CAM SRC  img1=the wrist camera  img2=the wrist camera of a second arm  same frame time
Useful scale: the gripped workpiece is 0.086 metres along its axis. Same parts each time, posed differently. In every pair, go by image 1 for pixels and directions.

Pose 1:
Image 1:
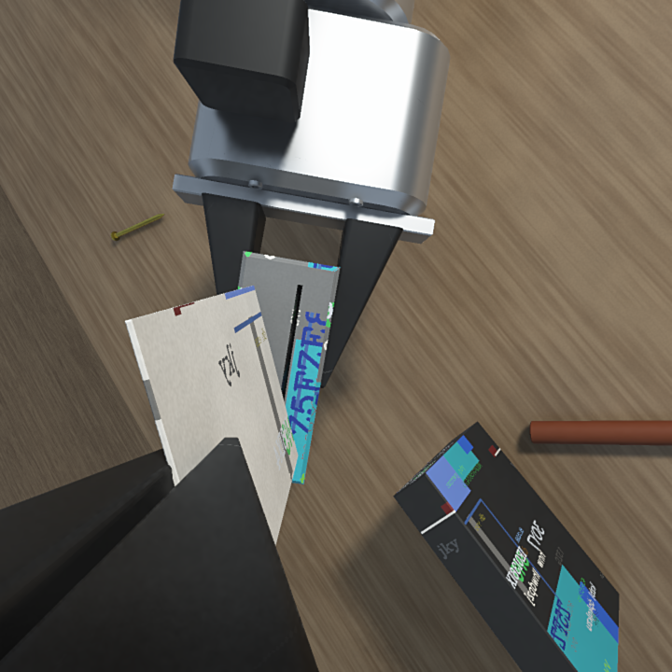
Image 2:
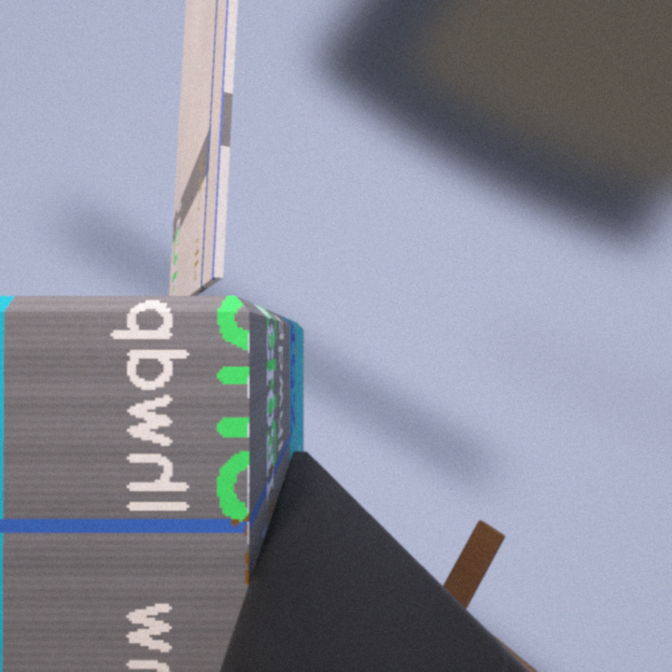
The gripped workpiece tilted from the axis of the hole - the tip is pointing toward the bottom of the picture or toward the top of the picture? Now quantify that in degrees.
Up, 1 degree
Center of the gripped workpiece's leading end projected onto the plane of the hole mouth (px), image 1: [275, 371]

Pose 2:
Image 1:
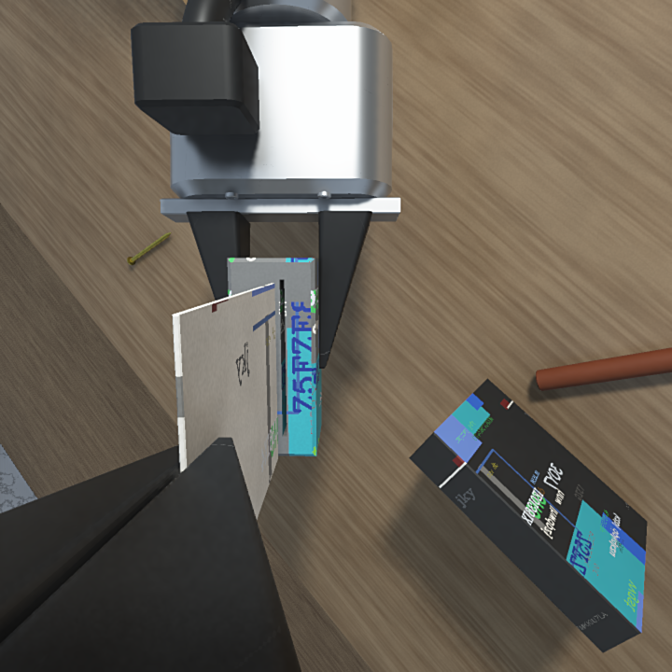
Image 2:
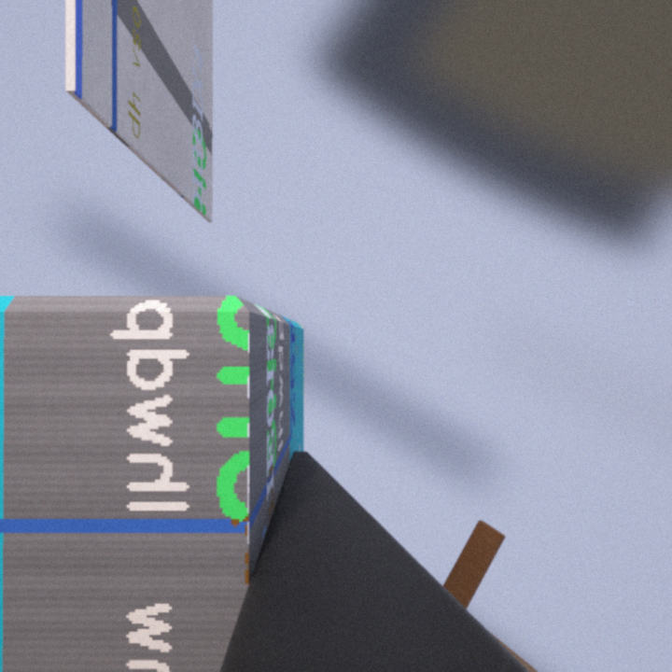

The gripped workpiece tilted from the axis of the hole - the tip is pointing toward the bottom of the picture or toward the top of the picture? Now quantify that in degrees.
0 degrees
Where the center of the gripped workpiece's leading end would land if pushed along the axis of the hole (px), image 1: [283, 359]
